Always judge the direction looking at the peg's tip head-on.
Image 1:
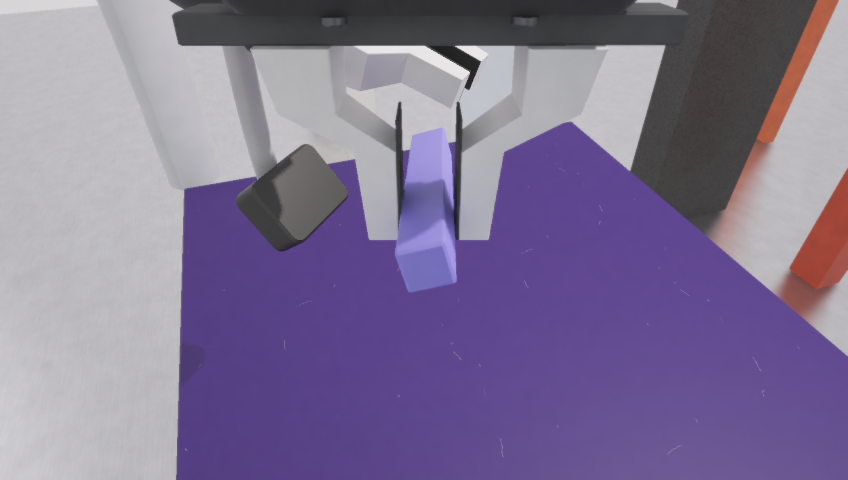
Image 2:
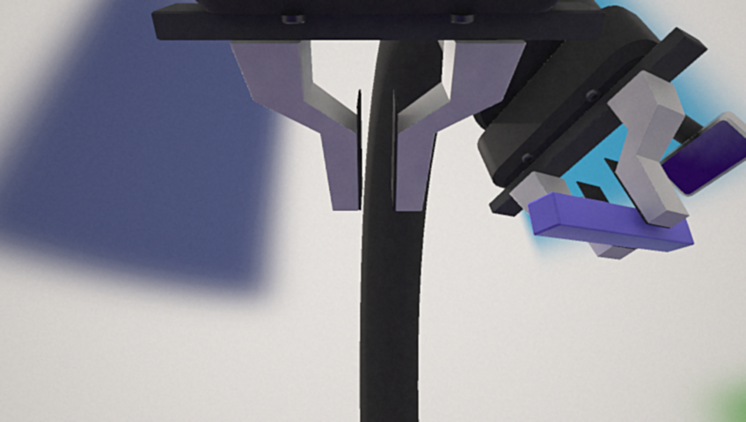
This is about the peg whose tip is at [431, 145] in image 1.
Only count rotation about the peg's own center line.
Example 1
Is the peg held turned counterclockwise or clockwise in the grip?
clockwise
